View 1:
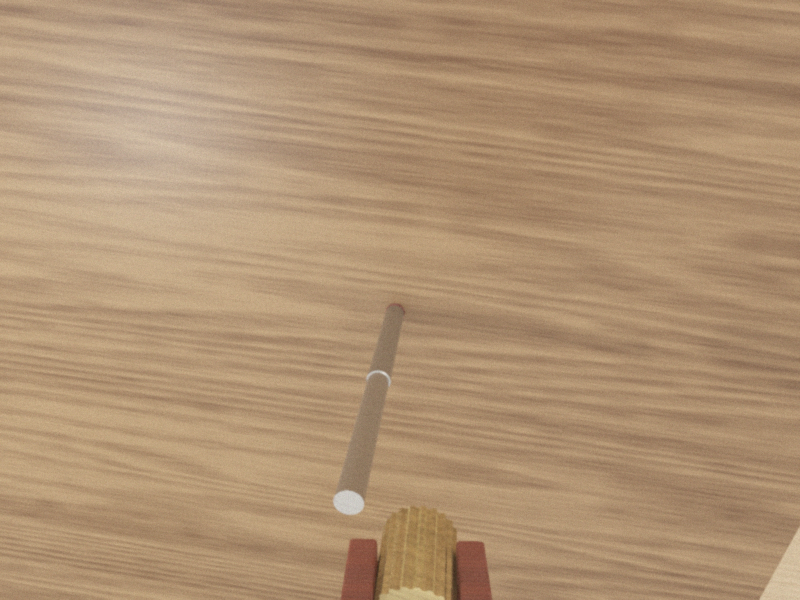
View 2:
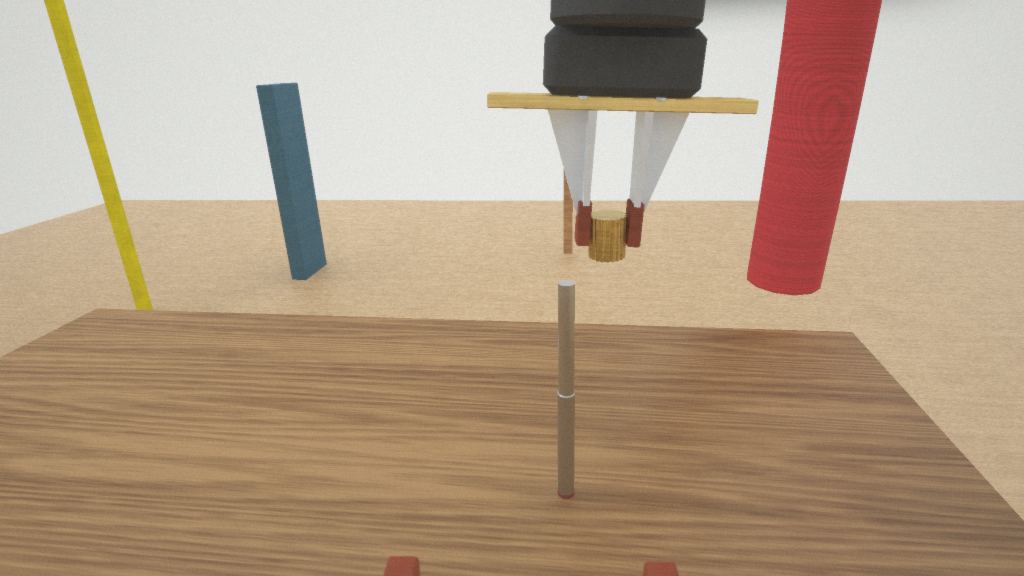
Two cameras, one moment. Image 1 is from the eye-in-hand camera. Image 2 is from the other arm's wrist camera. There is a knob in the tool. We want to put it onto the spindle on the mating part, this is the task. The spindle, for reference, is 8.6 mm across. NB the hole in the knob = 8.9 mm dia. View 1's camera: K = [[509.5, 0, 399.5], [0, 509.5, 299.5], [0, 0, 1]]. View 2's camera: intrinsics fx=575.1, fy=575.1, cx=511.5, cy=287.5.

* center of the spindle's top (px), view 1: (348, 502)
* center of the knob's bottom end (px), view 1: (420, 532)
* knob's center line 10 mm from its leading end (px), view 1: (417, 568)
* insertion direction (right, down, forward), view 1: [0.09, -0.37, 0.92]
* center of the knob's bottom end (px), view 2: (606, 255)
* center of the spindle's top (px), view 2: (566, 283)
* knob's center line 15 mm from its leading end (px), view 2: (607, 227)
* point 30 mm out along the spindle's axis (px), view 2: (566, 225)
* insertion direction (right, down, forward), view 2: [0.03, 0.93, 0.37]
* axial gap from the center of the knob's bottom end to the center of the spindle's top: 12.6 mm
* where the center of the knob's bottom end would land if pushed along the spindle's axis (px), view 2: (606, 279)
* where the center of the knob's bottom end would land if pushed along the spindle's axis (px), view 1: (422, 495)
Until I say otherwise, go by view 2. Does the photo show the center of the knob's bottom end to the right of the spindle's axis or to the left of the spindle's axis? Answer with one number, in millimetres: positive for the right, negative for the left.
19.9
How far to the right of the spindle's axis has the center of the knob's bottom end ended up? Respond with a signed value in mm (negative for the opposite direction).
19.9
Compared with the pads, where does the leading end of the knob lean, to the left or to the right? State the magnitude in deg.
3.7° right
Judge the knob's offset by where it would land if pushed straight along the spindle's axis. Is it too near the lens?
No
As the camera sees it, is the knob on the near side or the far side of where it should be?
the far side
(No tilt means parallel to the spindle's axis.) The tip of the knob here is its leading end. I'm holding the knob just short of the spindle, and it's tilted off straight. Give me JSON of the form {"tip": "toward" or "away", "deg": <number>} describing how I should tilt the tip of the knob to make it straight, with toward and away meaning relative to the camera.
{"tip": "toward", "deg": 2.1}
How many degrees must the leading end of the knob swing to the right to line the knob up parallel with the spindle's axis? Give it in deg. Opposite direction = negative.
-0.4
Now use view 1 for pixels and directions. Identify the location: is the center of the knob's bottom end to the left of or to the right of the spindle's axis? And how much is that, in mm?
19.7 mm right
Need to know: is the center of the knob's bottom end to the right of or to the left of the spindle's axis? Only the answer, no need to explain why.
right
